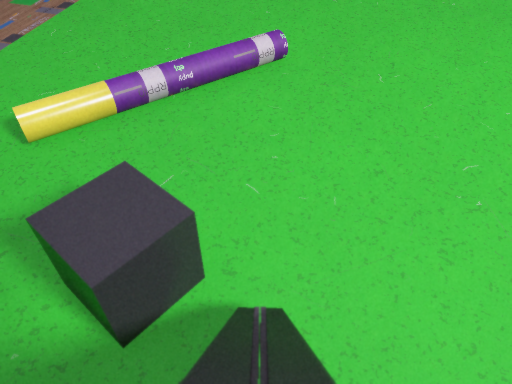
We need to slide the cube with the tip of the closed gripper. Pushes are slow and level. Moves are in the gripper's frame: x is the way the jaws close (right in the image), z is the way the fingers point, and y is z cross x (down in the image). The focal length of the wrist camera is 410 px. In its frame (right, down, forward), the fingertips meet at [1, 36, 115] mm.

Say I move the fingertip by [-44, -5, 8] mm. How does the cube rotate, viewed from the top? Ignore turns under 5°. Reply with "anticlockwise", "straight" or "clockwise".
clockwise
